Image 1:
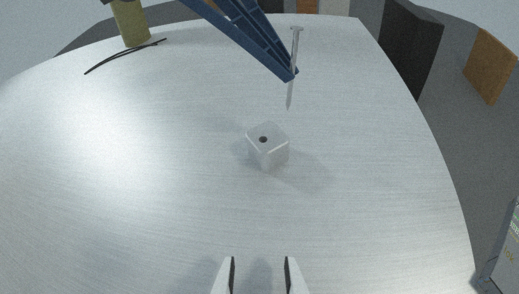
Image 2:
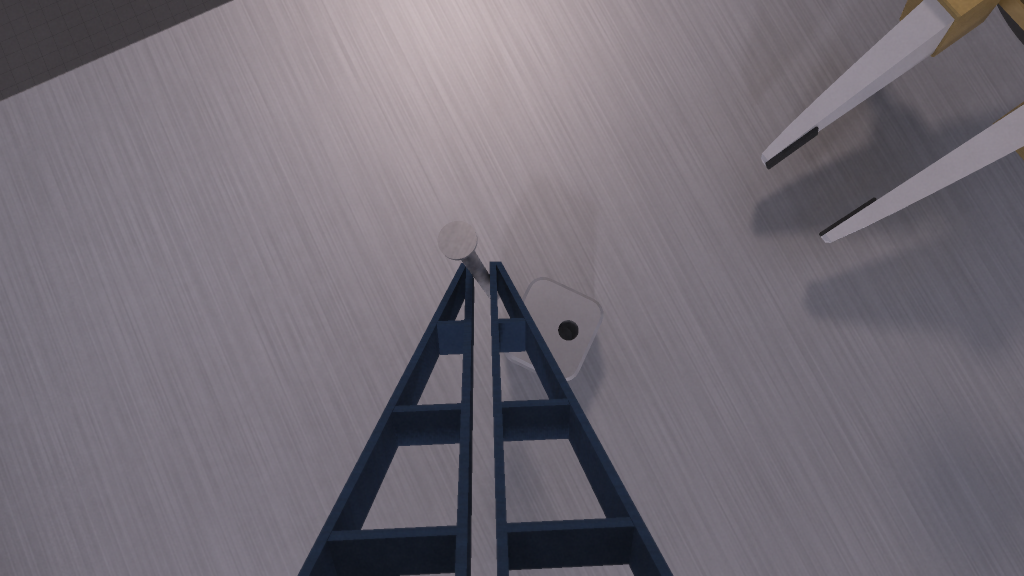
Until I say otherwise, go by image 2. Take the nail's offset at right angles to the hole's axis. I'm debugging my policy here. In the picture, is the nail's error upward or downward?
Upward

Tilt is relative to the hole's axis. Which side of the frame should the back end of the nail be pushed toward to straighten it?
Right

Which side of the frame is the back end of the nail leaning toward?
Left

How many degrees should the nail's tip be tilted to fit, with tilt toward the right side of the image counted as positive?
-6°

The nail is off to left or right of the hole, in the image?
Left

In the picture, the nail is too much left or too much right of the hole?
Too much left

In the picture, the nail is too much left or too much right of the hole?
Too much left

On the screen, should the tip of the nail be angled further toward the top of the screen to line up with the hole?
Yes

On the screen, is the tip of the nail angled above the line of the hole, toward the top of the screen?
No
